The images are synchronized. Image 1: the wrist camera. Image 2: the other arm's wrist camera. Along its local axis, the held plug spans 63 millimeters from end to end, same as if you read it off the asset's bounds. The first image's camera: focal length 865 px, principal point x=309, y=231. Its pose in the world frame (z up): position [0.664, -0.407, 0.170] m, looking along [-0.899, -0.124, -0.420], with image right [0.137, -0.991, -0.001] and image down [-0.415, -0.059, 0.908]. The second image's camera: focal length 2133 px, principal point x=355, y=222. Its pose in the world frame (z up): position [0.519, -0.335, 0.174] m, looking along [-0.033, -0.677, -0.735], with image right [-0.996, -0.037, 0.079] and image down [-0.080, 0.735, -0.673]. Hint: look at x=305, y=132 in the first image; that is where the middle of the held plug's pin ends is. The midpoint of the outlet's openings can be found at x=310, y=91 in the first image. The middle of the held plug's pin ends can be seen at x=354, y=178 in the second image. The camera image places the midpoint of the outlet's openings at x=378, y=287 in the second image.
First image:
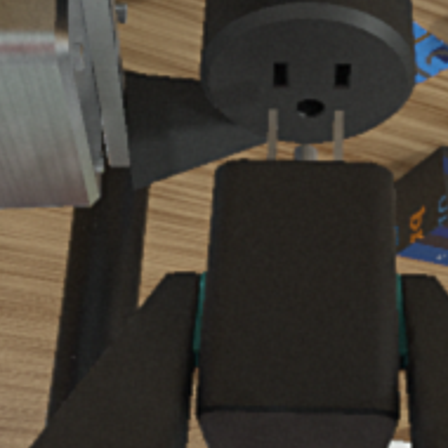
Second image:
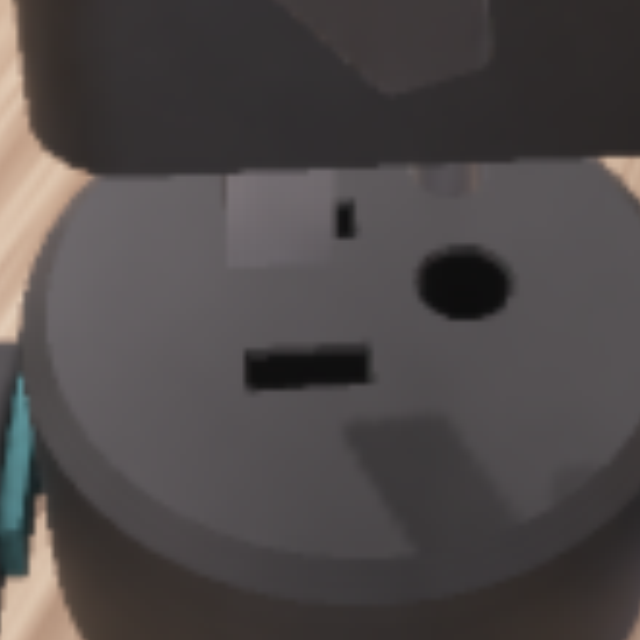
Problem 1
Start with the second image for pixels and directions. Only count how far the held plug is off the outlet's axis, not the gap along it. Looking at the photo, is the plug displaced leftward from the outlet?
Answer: Yes
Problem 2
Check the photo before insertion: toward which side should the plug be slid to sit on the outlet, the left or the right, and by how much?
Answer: The right, 2 mm
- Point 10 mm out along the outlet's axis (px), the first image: x=310, y=130
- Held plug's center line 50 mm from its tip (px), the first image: x=299, y=370
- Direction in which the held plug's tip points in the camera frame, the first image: [0.02, -0.89, 0.46]
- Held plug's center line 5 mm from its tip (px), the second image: x=357, y=123
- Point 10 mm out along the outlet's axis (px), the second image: x=380, y=185
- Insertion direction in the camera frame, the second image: [-0.01, 0.67, 0.74]
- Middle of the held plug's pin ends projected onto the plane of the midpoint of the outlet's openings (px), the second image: x=352, y=300
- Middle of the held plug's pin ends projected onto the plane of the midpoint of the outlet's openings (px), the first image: x=306, y=86
